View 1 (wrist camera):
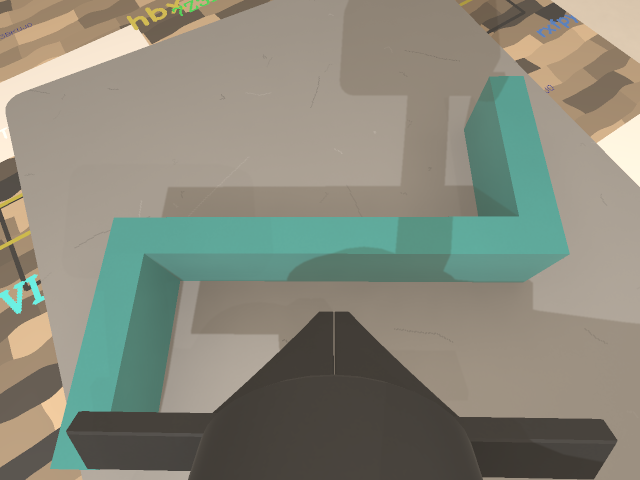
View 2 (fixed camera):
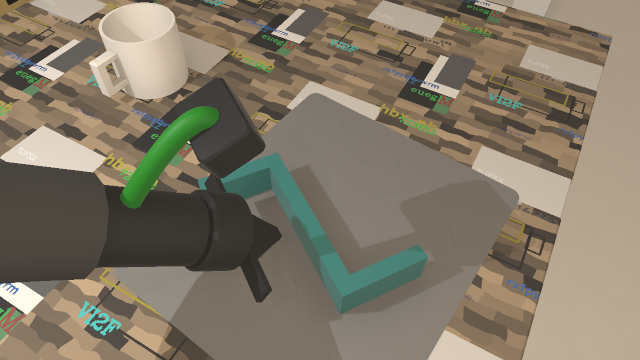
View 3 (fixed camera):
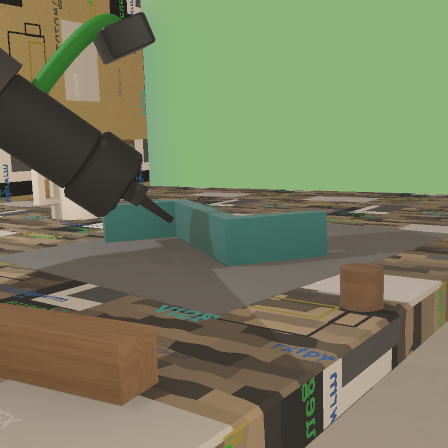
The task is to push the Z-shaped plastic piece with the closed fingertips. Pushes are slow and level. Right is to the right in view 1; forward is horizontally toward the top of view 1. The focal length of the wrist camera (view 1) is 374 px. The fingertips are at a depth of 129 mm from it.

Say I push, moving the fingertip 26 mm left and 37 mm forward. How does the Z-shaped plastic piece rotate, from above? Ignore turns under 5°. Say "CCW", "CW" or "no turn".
CW

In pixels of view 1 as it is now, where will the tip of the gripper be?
(265, 221)

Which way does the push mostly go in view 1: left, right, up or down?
up
